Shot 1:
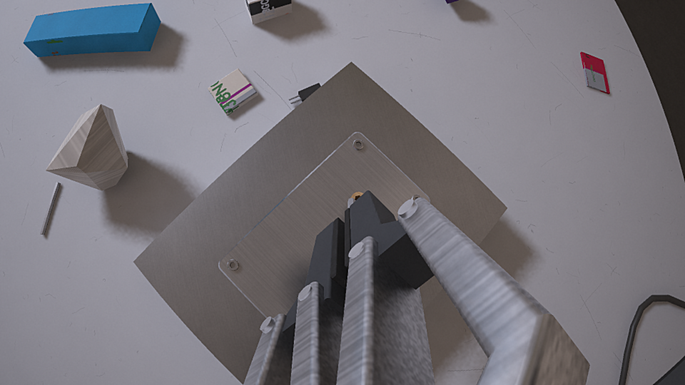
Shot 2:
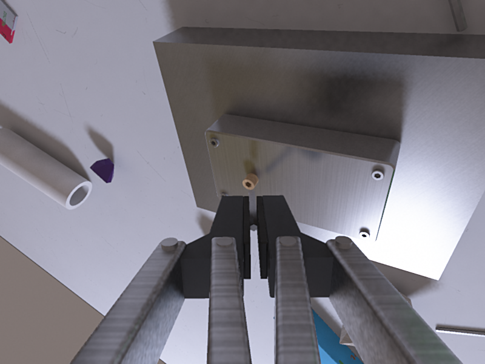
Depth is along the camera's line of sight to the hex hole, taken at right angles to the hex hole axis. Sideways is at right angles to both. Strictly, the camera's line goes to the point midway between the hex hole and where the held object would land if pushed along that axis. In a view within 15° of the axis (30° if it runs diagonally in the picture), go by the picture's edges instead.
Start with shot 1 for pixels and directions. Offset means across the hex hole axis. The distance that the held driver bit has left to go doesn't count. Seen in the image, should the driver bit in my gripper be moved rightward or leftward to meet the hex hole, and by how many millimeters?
Rightward, 3 mm

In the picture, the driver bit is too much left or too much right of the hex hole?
Too much left

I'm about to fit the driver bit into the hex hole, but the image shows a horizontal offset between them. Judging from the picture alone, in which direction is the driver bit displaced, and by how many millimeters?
Left, 3 mm.

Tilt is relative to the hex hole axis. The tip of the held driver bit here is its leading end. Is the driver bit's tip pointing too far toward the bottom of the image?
No

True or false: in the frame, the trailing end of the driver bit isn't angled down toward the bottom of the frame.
False

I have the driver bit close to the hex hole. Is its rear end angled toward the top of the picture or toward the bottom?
Bottom

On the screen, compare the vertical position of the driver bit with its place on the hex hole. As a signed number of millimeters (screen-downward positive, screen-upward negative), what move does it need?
-2 mm

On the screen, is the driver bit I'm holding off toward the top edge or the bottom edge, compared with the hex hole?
bottom
